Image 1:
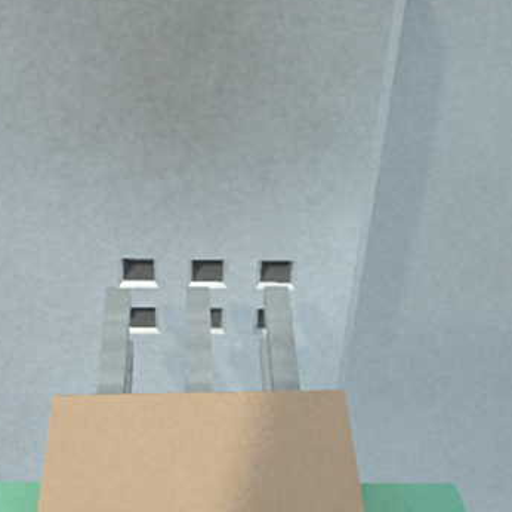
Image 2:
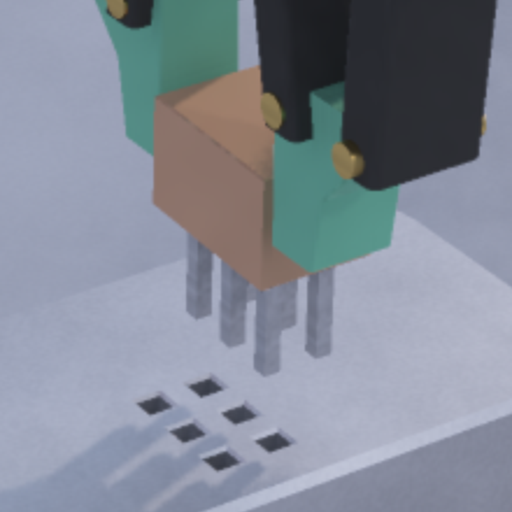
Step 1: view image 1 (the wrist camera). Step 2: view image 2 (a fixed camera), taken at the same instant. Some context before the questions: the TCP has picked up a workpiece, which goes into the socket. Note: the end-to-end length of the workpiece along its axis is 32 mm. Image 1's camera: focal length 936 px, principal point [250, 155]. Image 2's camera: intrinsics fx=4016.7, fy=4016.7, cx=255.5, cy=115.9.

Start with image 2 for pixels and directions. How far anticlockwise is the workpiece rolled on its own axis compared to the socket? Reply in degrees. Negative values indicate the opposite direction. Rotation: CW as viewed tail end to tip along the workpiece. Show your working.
Across its tip, its midline runs from [224, 343] to [290, 321]
Matched to the socket, that would run from [224, 343] to [290, 321]
So it's rolled about 0°
Answer: 0
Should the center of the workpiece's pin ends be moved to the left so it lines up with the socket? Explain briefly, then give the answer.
Tip at [257, 332], socket at [213, 421]
Gap along the axis ≈ 10.5 mm
Pushed straight in, it lands at [257, 401]
Its miss has a component of 43.4 px to the right
Scale that way ≈ 7.64 px/mm
Offset = 43.4 / 7.64 = 5.7 mm
Answer: yes
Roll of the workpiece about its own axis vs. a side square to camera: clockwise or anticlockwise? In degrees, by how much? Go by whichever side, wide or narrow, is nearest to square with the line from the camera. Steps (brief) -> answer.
Across its tip, its midline runs from [224, 343] to [290, 321]
Square to the camera, that would run from [218, 331] to [297, 333]
So it's rolled about 35° anticlockwise
Answer: 35° anticlockwise
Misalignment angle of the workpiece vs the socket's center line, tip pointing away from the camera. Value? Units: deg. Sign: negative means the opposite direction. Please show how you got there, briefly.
If it were straight, the workpiece would be seen about 59° from end-on
It's seen about 57° from end-on
Its tail end leans 59 - 57 = 2° nearer to the camera, so its tip points further from the camera
Answer: +2
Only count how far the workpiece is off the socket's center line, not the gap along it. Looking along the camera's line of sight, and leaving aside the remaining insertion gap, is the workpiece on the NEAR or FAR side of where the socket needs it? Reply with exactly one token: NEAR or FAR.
FAR
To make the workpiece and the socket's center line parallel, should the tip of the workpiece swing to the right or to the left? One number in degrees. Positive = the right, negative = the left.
+1
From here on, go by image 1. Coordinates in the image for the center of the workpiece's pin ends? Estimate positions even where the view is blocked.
[197, 321]
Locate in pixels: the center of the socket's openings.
[207, 298]
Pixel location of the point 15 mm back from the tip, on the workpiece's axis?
[199, 444]
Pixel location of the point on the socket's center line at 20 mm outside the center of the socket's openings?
[204, 442]
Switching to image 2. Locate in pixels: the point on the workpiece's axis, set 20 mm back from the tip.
[261, 200]
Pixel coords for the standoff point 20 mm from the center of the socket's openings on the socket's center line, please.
[214, 288]
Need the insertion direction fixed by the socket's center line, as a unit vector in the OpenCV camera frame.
[-0.01, 0.88, 0.47]
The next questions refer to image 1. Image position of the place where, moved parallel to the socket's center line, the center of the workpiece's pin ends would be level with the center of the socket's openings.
[199, 251]
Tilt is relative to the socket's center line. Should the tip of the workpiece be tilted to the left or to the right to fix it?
The tip should be tilted to the right.
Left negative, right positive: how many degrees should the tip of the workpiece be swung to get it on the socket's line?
2°
